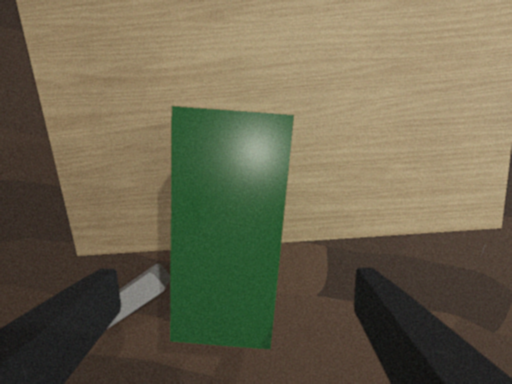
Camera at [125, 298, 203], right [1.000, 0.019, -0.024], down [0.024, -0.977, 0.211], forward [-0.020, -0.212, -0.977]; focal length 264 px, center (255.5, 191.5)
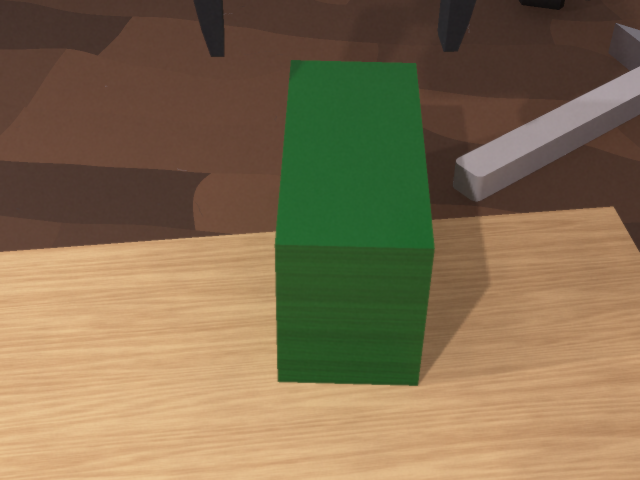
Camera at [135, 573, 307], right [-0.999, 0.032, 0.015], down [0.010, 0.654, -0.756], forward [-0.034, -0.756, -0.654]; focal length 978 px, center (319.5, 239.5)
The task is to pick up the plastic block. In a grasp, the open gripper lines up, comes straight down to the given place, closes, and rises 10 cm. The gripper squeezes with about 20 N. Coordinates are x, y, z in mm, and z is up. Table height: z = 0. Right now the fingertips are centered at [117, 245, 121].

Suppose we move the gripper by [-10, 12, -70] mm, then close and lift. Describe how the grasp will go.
It's held firmly, and lifts cleanly.

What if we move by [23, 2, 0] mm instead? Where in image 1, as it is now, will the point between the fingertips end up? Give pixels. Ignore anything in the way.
[300, 286]

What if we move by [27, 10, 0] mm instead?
[316, 265]

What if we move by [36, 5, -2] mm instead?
[338, 274]

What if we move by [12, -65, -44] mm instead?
[263, 348]
